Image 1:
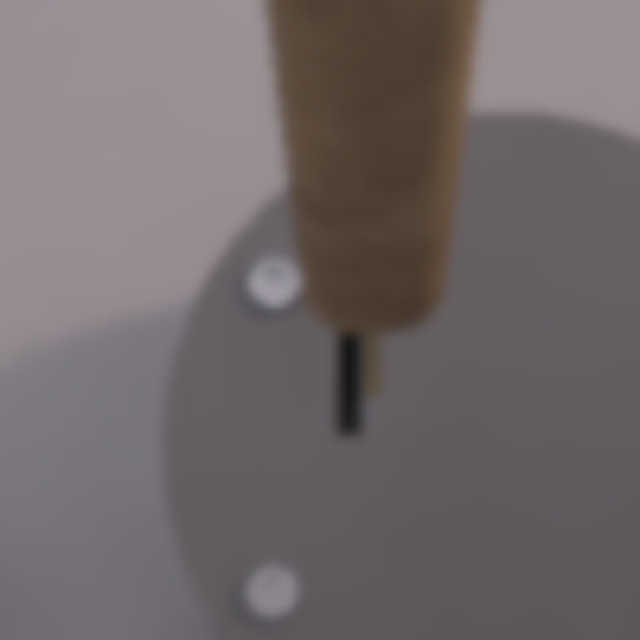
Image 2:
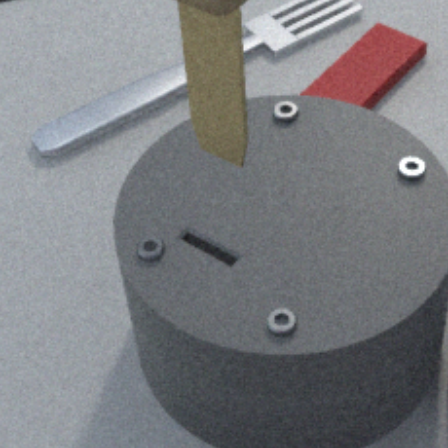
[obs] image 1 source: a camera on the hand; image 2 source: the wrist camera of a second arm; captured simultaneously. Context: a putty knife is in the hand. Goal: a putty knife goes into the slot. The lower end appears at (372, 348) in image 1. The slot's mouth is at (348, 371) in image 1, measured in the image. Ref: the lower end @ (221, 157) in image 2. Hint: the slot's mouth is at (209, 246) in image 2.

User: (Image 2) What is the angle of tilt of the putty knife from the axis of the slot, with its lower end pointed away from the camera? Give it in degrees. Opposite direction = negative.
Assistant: 0.6
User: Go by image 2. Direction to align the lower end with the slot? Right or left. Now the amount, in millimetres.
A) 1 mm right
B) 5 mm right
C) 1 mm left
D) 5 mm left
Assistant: D
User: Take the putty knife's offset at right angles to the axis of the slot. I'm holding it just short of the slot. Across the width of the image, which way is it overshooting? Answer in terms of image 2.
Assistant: To the right.
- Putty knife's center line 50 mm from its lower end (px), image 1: (372, 215)
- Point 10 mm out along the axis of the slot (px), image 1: (348, 352)
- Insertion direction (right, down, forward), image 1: [-0.01, 0.31, 0.95]
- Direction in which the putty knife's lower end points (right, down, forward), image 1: [0.00, 0.30, 0.95]
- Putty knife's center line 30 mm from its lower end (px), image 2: (212, 47)
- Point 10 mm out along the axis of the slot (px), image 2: (206, 218)
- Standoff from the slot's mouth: 30 mm
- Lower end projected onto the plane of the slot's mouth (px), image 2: (229, 247)
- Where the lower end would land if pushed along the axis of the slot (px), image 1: (370, 405)
